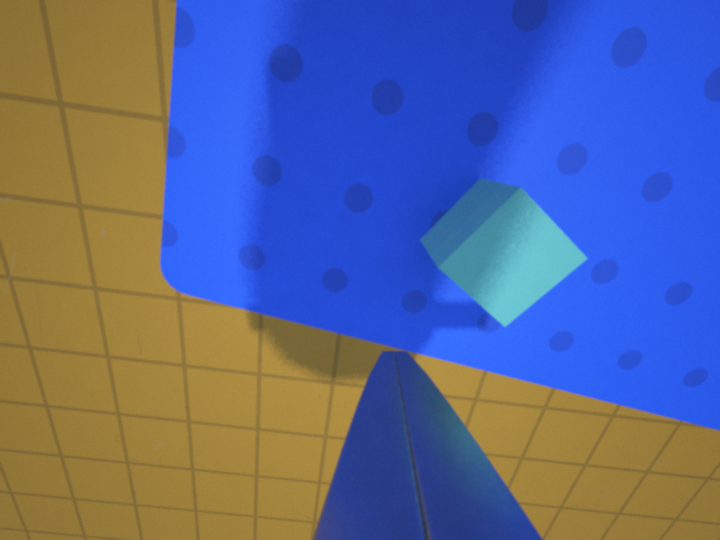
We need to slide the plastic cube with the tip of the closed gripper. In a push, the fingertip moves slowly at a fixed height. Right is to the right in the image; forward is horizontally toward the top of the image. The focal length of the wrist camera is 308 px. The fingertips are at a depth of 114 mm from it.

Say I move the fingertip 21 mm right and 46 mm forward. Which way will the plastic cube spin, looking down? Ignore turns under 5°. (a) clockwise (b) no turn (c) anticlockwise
a
